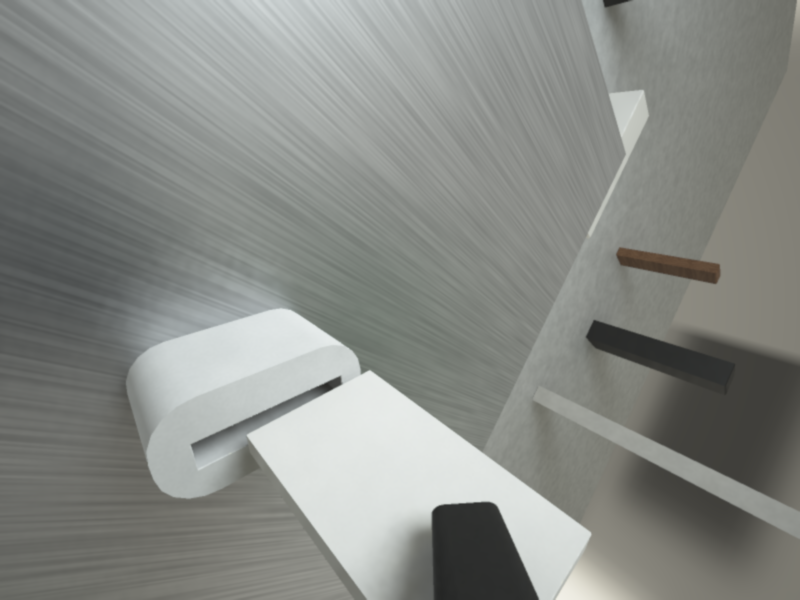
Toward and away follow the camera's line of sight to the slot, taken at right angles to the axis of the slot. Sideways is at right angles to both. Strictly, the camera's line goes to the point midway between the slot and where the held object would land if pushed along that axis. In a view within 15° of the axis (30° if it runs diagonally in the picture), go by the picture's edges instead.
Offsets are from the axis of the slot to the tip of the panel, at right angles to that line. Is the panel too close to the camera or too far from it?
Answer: Too far
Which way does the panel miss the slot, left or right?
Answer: right
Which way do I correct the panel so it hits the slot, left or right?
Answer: left
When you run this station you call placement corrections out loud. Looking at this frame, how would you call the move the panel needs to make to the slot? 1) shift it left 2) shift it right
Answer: 1
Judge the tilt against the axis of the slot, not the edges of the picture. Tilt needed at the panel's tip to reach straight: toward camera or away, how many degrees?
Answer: Away, 6.0°
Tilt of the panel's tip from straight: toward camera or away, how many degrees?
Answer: Toward, 6.0°
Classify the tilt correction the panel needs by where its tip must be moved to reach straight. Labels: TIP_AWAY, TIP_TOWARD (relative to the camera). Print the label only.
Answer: TIP_AWAY
